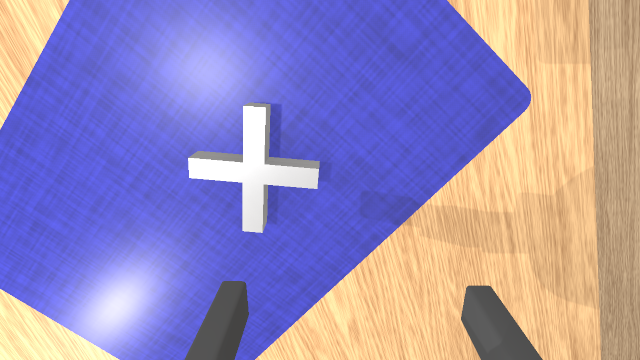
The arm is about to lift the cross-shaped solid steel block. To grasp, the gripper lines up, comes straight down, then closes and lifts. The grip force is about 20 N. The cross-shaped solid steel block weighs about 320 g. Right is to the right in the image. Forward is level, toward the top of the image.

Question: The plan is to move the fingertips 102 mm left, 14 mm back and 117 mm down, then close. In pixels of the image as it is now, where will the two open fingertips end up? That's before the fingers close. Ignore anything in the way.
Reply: (149, 205) and (259, 207)

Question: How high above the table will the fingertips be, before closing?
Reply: 6 mm

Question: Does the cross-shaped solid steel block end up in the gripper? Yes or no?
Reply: No
